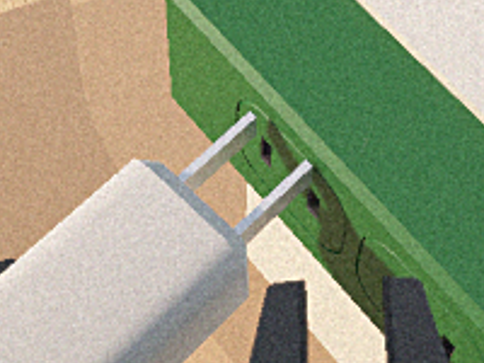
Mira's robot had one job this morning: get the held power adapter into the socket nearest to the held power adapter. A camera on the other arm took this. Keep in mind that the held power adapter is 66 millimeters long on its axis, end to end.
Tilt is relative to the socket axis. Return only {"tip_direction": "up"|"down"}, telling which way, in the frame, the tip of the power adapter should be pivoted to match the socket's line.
{"tip_direction": "down"}
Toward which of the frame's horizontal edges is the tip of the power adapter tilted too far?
Toward the top edge
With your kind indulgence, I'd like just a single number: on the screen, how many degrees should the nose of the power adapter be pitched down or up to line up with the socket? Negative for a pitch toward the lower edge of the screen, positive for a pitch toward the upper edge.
-7°
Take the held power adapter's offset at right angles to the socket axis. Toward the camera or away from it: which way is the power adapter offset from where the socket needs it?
Toward
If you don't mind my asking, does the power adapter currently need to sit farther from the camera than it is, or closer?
farther
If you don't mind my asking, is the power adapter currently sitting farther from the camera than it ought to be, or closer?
closer
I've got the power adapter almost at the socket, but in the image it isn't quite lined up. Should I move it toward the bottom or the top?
bottom
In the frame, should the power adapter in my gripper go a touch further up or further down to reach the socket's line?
down
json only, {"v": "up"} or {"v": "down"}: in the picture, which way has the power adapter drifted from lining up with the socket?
{"v": "up"}
